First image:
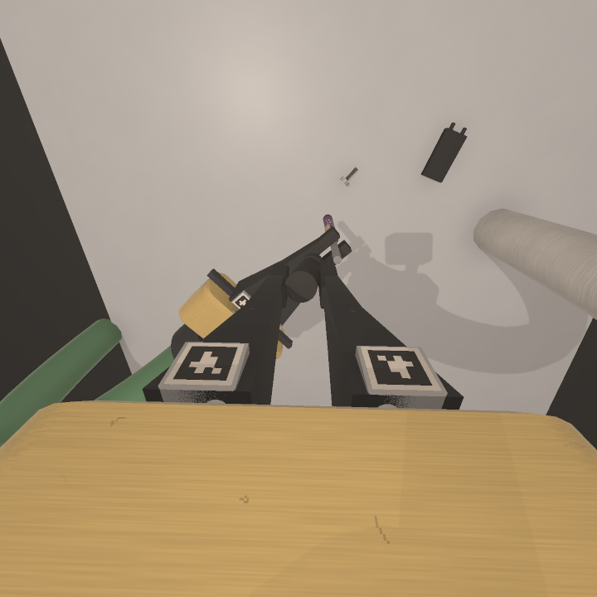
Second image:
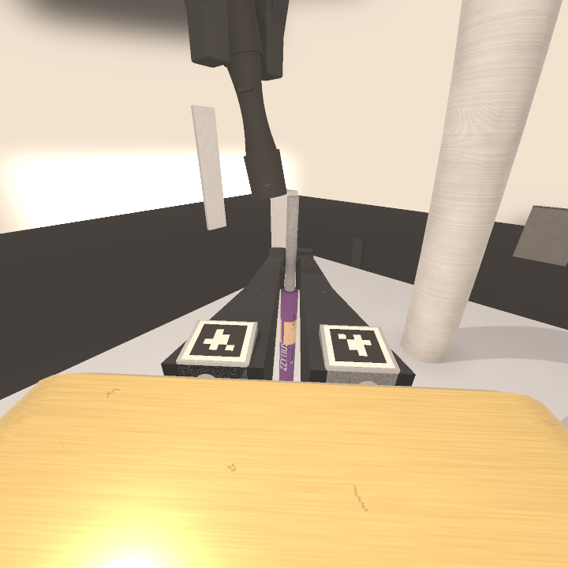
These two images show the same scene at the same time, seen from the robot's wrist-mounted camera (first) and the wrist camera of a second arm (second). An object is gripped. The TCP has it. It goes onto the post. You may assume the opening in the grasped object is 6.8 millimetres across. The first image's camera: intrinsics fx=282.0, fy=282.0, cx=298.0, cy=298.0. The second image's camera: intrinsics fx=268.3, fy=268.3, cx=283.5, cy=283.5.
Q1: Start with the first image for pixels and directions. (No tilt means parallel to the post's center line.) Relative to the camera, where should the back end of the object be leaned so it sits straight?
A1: Away from the camera
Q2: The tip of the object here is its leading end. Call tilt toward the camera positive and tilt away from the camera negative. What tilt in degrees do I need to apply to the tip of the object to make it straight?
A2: +12.5°
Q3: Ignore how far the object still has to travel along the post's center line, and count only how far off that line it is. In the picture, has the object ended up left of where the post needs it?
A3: Yes
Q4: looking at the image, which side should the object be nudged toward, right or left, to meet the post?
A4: right
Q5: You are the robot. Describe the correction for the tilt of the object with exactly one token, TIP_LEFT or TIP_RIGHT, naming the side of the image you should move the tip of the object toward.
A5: TIP_LEFT
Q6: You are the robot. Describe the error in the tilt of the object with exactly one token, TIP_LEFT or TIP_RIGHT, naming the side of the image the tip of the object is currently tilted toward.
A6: TIP_RIGHT
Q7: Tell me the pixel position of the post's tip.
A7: (337, 260)
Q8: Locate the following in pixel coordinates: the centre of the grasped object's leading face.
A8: (312, 263)
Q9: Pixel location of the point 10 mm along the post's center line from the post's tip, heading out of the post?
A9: (338, 264)
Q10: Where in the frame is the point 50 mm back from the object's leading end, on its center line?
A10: (306, 276)
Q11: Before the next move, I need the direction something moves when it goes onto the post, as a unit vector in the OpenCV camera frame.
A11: [0.04, -0.47, 0.88]
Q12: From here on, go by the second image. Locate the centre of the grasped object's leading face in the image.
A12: (270, 197)
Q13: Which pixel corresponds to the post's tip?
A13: (293, 196)
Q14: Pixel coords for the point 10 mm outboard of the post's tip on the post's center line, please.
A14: (294, 176)
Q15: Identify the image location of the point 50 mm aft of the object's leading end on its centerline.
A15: (245, 71)
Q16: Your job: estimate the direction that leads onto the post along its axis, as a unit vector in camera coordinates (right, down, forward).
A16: [-0.02, 0.89, 0.46]
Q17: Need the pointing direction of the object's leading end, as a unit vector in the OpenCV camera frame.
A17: [0.18, 0.91, 0.38]
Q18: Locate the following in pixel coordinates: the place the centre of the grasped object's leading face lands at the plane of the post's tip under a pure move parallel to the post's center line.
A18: (270, 201)
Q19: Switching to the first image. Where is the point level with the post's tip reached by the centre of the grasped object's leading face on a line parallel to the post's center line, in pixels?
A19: (312, 262)
